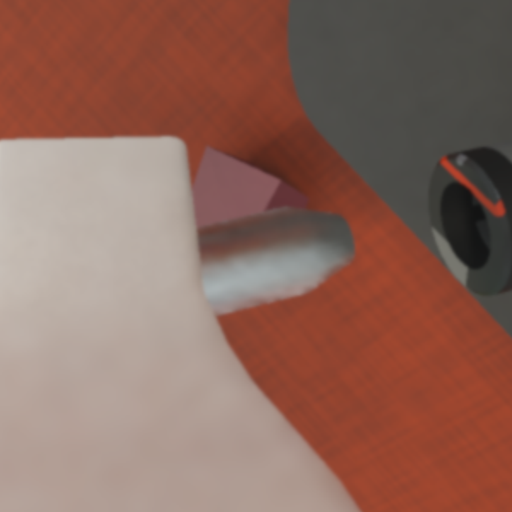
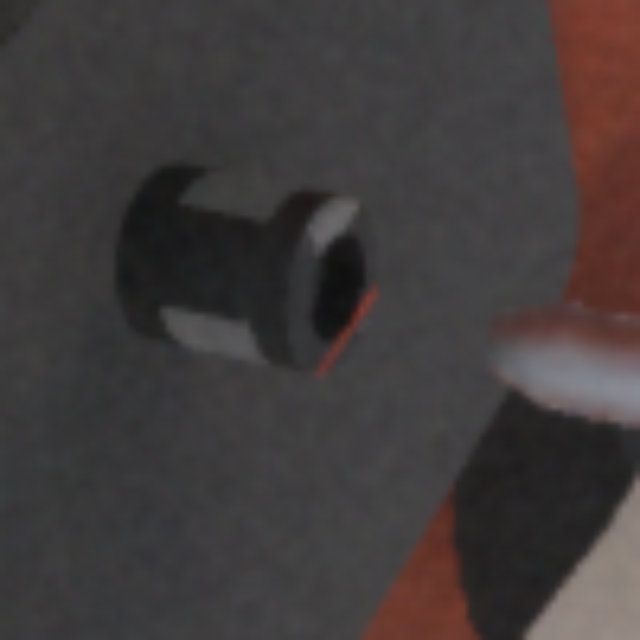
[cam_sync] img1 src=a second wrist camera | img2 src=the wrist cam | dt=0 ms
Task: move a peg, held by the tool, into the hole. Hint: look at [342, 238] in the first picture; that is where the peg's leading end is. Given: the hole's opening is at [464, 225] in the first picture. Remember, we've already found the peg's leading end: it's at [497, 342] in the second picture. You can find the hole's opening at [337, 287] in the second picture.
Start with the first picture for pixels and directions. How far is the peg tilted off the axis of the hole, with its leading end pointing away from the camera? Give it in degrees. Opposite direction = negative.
0

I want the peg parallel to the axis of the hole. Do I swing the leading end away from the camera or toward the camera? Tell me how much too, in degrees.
0°

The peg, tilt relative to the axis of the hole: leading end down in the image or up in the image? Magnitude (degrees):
0°

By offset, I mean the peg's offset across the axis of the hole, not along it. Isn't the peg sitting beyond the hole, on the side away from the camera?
No

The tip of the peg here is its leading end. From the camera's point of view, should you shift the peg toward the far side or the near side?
The far side
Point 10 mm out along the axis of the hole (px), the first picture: [356, 252]
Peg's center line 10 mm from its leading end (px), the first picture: [227, 266]
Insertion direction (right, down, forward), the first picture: [0.95, -0.18, 0.26]
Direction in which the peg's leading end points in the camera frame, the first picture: [0.95, -0.18, 0.26]
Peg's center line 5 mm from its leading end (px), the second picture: [567, 357]
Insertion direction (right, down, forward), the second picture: [-0.94, -0.21, 0.27]
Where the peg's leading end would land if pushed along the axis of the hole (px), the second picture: [342, 308]
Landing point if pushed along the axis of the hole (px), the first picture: [468, 208]

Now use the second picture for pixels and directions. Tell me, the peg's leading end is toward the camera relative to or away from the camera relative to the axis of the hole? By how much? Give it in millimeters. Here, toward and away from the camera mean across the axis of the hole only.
Away, 1 mm

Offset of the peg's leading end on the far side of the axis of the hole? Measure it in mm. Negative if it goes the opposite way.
1
